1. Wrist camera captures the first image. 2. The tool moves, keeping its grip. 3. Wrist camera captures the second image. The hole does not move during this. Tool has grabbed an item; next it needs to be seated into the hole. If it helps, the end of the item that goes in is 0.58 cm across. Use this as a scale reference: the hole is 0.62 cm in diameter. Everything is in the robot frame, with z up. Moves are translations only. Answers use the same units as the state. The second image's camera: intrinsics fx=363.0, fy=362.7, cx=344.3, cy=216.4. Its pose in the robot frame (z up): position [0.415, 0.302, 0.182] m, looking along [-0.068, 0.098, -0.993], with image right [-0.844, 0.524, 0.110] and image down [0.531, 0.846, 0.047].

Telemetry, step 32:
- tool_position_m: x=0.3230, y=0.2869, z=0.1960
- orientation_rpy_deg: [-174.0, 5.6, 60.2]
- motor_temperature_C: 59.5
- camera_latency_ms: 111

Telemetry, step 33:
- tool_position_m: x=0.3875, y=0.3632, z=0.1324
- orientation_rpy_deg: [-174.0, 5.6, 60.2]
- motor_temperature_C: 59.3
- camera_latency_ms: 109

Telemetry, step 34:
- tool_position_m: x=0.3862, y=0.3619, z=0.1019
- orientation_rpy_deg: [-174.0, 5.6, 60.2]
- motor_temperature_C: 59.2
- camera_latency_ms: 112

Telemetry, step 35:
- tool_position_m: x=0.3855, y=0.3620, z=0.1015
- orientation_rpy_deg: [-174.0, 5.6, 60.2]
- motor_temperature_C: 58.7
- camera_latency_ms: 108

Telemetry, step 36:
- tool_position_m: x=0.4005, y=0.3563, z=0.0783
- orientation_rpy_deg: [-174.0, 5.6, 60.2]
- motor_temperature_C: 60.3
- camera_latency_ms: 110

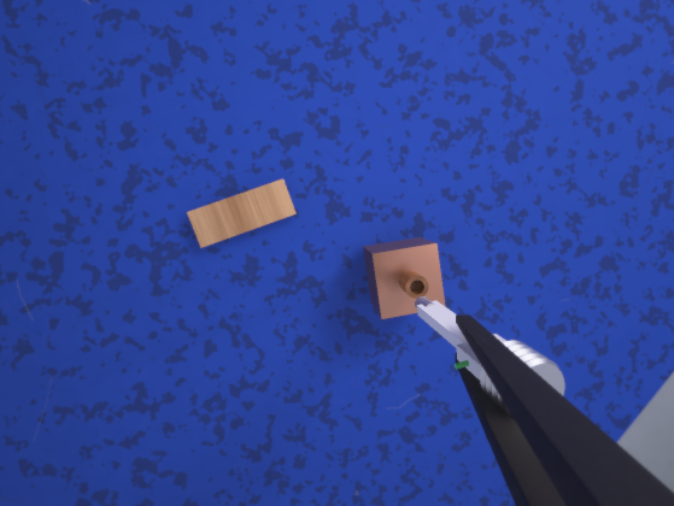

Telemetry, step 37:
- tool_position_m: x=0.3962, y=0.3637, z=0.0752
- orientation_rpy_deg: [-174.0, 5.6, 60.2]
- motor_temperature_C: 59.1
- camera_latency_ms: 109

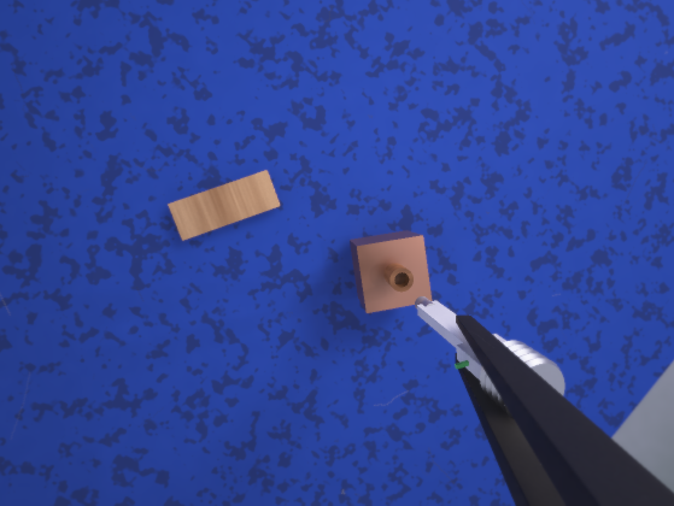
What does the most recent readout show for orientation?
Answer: [-174.0, 5.6, 60.2]
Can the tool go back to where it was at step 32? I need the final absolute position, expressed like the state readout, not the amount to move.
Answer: x=0.3230, y=0.2869, z=0.1960
